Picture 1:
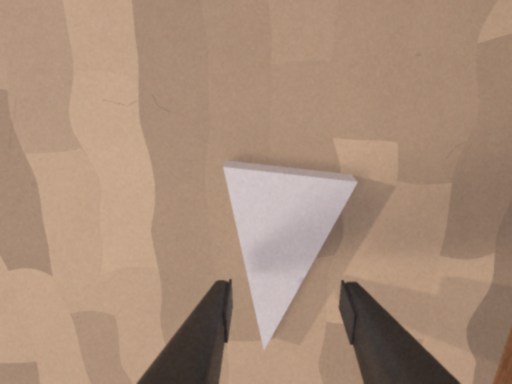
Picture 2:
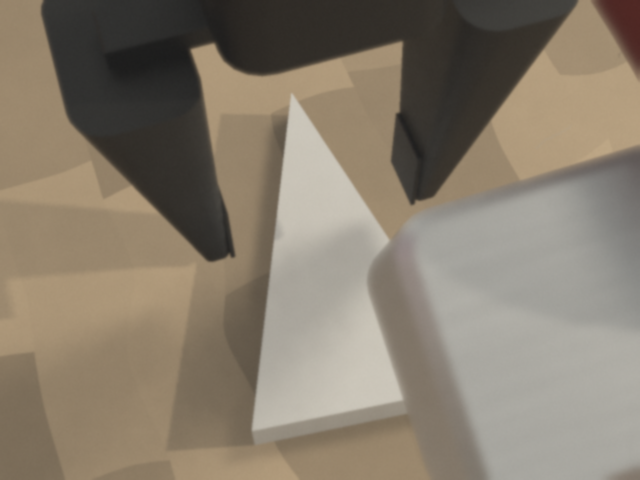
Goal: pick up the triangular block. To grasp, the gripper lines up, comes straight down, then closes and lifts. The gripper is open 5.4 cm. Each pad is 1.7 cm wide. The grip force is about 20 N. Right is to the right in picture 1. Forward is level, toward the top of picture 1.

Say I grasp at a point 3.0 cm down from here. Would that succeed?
Yes
